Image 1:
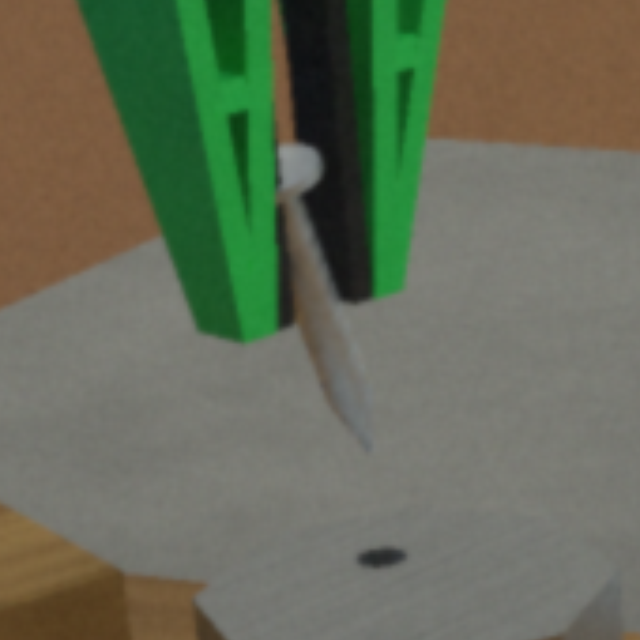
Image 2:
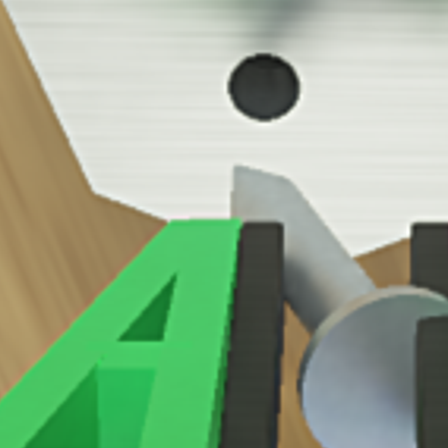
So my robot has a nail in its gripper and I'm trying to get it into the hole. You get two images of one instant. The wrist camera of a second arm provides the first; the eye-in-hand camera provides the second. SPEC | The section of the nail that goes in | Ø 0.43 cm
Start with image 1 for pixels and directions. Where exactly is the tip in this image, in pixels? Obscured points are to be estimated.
(370, 451)
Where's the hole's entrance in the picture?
(381, 557)
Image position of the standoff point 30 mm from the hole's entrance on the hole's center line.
(353, 249)
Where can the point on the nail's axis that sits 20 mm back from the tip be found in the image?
(302, 269)
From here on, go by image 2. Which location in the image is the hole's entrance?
(264, 87)
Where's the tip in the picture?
(237, 168)
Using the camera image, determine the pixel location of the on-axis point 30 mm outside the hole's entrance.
(246, 280)
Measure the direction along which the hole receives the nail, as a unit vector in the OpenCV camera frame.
[0.00, -0.37, 0.93]
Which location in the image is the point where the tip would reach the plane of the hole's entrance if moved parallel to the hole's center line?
(243, 111)
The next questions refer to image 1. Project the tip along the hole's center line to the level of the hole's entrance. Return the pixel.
(379, 549)
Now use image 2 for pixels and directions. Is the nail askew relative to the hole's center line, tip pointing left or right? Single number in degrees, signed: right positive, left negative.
-17
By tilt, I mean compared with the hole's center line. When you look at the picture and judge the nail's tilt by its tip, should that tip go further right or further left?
The tip should go further right.
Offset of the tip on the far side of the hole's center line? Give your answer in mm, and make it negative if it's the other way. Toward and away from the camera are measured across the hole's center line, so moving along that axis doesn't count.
1.8
